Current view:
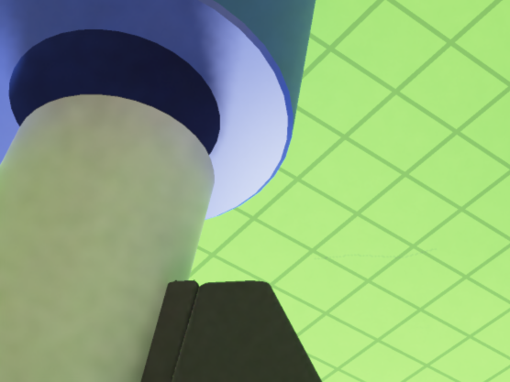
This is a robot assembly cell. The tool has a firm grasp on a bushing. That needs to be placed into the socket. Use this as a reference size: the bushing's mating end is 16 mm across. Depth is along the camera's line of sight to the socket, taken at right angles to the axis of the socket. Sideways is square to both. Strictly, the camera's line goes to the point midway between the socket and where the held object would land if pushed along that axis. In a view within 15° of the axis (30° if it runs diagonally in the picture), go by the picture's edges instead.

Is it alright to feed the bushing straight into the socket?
Not yet. Tilt the bushing's back end 2.3° toward the camera, pivoting on its tip. Move the bushing 1.6 mm left and 3.1 mm toward the camera. Then slide it straight in.

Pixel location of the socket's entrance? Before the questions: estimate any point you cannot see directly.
(116, 112)

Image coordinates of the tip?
(116, 167)

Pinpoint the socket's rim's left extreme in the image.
(10, 77)

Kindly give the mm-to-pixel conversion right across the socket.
12.7

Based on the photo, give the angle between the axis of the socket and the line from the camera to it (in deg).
44.6°

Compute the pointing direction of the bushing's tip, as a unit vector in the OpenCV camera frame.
[0.02, -0.64, 0.77]

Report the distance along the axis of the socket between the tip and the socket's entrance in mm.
2.9 mm

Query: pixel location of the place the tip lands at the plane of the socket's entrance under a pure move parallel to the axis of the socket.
(125, 142)

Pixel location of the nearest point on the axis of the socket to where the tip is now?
(106, 136)
